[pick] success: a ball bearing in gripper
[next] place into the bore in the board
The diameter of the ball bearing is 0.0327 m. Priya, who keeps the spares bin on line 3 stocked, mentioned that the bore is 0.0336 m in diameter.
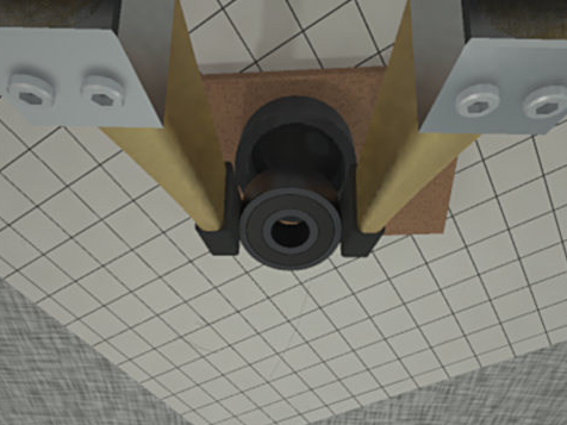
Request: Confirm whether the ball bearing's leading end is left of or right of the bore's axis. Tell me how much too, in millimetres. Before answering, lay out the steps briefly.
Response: Leading end at (290, 208), bore at (295, 171)
Gap along the axis ≈ 12.5 mm
Pushed straight in, it lands at (291, 190)
Its miss has a component of 3.4 px left
Scale that way ≈ 2.84 px/mm
Offset = 3.4 / 2.84 = 1.2 mm
Answer: 1.2 mm left
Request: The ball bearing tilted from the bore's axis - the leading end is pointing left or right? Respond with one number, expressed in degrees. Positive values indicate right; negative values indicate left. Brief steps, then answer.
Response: Leading end at (290, 208)
10 mm back along its center line: (290, 226)
If it were straight, that would be at (289, 225)
The difference has a component of 0.7 px right
At about 3.14 px/mm, that's 0.7 / 3.14 = 0.2 mm
Its rear end leans asin(0.2 / 10) = 1° that way, so its leading end points left
Answer: -1
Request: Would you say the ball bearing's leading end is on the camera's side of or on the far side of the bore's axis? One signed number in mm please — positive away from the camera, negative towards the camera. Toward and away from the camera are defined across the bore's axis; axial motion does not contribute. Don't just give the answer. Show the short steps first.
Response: Leading end at (290, 208), bore at (295, 171)
Gap along the axis ≈ 12.5 mm
Pushed straight in, it lands at (291, 190)
Its miss has a component of 19.4 px away from the camera
Scale that way ≈ 2.56 px/mm
Offset = 19.4 / 2.56 = 7.6 mm
Answer: 7.6
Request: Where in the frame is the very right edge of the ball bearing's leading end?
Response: (339, 210)
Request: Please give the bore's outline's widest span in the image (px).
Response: 97
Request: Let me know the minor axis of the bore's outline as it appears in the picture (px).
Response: 88
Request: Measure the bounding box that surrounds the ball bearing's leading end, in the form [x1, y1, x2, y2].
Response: [241, 164, 339, 247]
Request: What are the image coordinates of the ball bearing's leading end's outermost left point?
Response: (241, 207)
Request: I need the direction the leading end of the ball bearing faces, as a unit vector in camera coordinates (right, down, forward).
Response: [-0.01, -0.65, 0.76]
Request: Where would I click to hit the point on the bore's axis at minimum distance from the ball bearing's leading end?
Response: (295, 188)
